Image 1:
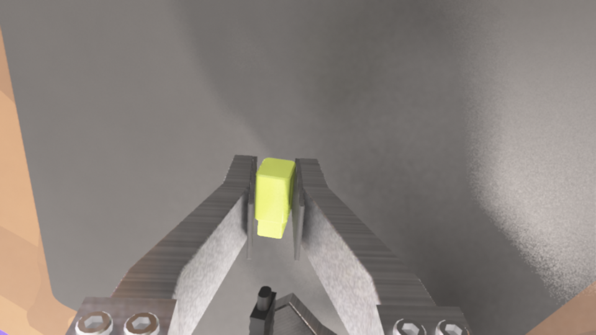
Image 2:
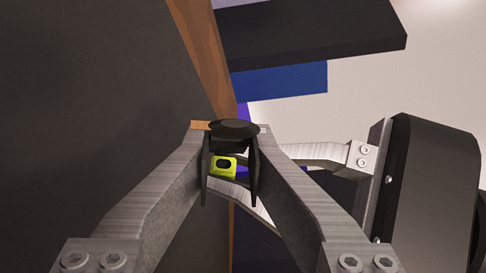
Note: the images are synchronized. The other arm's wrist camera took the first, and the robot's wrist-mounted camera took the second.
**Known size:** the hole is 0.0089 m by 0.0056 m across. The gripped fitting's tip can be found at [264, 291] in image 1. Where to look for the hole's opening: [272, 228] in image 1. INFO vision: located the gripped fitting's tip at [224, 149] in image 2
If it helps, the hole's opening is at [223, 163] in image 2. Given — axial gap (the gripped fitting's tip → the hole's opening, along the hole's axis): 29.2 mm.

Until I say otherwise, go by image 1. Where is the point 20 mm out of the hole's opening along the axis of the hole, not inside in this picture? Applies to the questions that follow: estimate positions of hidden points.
[269, 273]

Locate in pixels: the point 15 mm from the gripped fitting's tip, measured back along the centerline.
[262, 322]

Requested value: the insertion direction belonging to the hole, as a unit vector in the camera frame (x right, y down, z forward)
[0.08, -0.90, -0.43]

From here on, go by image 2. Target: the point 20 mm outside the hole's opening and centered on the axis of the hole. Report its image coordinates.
[224, 156]

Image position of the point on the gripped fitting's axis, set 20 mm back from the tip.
[228, 139]

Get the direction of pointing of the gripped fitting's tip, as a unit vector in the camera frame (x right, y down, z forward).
[-0.13, 0.25, 0.96]

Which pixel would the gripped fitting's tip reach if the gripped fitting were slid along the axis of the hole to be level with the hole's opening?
[223, 161]

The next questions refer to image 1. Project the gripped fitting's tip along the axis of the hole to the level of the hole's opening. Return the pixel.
[268, 227]

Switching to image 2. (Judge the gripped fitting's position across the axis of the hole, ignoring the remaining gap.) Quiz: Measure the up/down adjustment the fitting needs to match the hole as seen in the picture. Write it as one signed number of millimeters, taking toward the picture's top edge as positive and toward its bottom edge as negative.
-1.5 mm

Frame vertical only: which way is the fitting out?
Toward the top

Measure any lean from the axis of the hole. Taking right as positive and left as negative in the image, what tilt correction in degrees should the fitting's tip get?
4°

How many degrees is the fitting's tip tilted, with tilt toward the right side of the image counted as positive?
-4°

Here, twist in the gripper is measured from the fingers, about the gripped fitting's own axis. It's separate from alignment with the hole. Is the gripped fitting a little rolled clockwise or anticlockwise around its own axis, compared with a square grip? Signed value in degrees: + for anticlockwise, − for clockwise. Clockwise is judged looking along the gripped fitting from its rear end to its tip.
0

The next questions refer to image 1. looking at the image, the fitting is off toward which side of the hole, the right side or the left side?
the left side

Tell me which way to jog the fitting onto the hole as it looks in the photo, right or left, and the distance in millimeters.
Right, 1.5 millimeters
